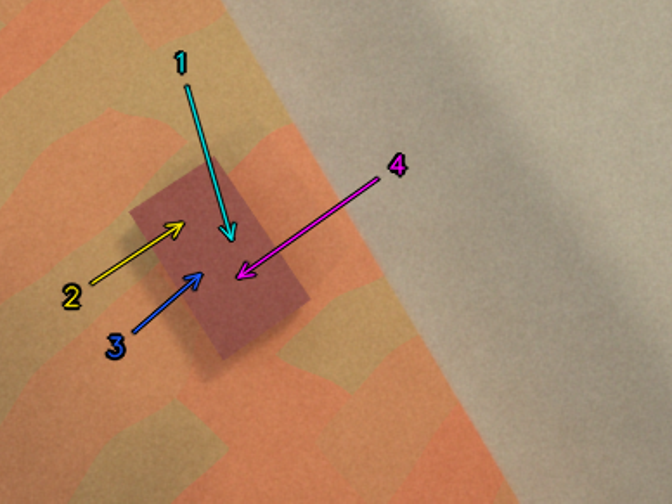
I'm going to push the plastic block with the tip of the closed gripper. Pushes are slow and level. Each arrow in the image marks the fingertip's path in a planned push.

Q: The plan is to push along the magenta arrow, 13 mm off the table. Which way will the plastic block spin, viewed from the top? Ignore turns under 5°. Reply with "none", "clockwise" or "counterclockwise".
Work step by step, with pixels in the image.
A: The push goes from (377, 178) to (238, 277).
In the image, it goes mostly left.
The center of mass is at (220, 256).
The push's line passes below the center of mass.
Pushing left, below the center of mass, turns it clockwise.
Answer: clockwise
